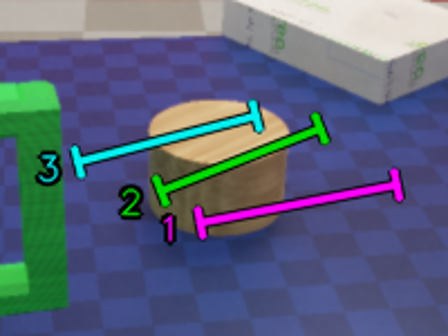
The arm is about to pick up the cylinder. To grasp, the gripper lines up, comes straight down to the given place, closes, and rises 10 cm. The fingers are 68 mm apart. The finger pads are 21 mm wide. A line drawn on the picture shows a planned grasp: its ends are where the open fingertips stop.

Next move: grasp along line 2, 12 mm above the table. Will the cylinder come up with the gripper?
Yes.
